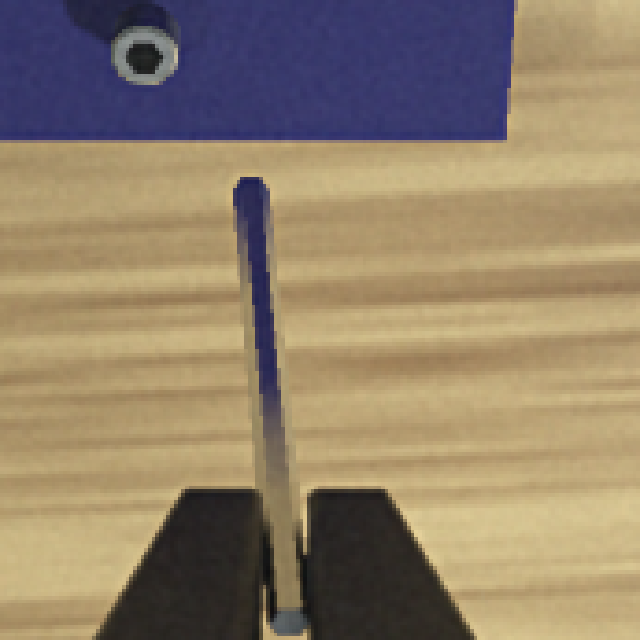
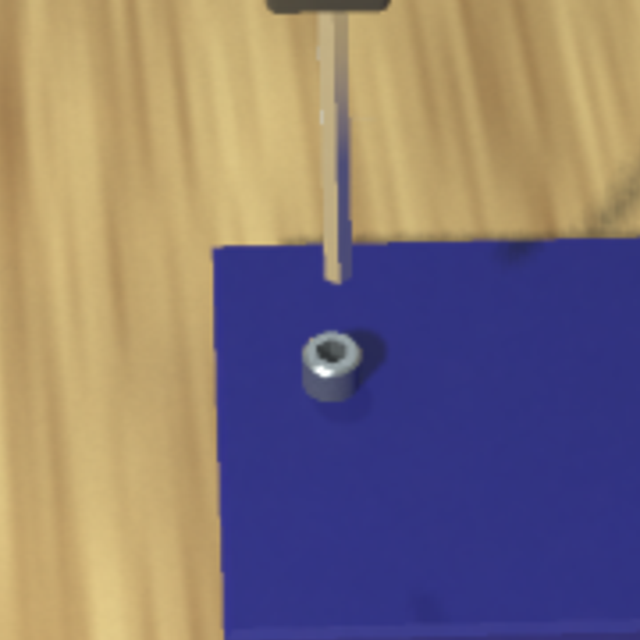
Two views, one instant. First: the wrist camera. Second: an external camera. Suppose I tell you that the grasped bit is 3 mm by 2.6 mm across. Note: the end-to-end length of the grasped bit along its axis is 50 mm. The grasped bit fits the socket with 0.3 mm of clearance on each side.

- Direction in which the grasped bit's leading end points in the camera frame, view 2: [0.04, 0.56, 0.83]

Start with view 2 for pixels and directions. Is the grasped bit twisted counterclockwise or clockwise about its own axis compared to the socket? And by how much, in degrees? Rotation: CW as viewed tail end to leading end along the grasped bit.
Unclear from this view: probably between 15.0° clockwise and 14.0° counterclockwise. I'd look again from closer, or from another side.

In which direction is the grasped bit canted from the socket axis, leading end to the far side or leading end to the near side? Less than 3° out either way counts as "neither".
Far side

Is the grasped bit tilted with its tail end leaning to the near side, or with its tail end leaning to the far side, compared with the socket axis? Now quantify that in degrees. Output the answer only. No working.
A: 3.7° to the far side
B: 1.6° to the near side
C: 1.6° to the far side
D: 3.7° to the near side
D
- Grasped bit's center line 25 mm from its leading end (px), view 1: x=267, y=377
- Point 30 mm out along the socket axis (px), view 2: x=338, y=142
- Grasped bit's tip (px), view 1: x=250, y=188

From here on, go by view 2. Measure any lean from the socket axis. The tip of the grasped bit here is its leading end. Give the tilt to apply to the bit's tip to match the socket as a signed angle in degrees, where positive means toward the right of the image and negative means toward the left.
-2.0°

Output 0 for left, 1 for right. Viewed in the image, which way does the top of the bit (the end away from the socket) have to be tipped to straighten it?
1

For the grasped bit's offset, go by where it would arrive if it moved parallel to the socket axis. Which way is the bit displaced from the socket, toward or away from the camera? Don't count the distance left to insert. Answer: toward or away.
toward

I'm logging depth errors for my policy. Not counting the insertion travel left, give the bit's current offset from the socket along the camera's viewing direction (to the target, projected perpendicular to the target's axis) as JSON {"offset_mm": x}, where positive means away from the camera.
{"offset_mm": -10}
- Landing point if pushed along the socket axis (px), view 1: x=253, y=60
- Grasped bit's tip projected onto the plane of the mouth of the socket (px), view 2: x=333, y=422
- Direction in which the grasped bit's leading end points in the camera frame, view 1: [-0.06, -0.64, 0.77]
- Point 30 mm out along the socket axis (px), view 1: x=124, y=238
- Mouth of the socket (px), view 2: x=332, y=351
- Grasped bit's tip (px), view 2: x=338, y=273
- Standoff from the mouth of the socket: 22 mm
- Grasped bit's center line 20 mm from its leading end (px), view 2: x=335, y=133
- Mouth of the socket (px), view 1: x=143, y=57

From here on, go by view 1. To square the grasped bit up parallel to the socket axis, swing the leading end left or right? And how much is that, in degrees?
Right, 3.8°

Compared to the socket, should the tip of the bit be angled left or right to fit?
Right.

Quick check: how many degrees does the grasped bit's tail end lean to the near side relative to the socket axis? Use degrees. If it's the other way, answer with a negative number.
-1.9

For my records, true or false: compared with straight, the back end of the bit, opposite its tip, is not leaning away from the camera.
False
